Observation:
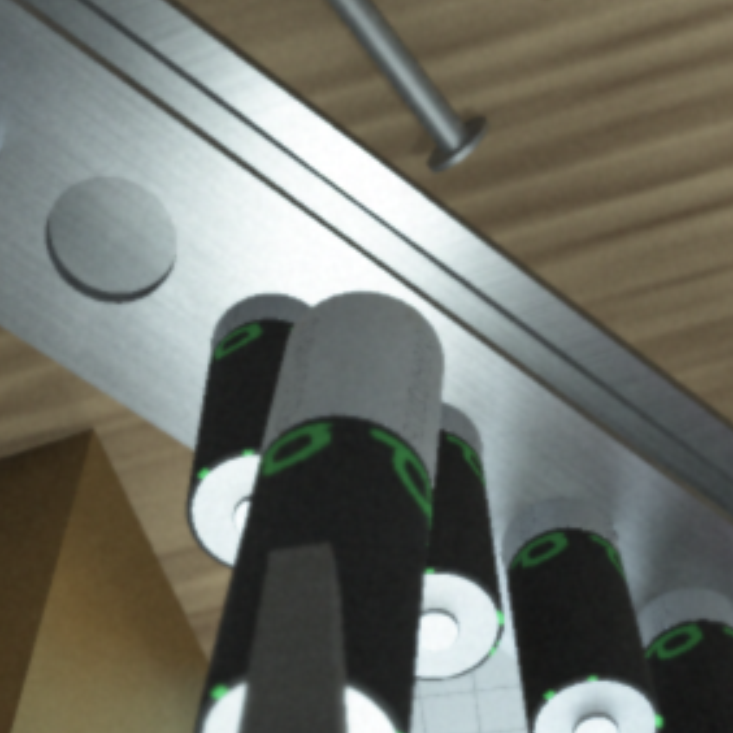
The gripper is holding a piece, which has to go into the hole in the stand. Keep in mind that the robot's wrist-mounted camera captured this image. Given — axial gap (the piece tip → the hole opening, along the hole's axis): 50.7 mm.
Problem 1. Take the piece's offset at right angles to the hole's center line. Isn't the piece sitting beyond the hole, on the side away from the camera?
No
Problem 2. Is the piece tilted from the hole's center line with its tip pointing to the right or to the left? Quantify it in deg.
right, 4°
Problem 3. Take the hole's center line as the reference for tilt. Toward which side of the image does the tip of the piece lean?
Right
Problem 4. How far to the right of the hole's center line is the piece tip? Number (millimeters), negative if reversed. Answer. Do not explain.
33.9
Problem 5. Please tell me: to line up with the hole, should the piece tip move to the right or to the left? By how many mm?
left, 33.9 mm
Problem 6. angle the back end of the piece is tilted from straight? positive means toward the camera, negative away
-5°
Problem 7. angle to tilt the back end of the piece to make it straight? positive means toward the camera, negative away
+5°
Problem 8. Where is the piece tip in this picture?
(365, 361)
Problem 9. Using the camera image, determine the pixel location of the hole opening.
(111, 241)
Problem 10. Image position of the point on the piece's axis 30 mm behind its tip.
(340, 511)
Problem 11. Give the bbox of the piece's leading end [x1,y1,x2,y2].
[286, 288, 444, 429]
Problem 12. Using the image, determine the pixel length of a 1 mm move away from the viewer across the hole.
6.7
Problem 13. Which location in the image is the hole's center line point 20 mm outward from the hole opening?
(93, 298)
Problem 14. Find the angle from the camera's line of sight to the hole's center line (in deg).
23°
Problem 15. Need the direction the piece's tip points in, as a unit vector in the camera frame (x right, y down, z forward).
[0.10, -0.65, 0.75]
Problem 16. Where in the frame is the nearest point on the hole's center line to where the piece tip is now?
(59, 404)
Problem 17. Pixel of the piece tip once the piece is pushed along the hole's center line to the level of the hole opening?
(362, 203)
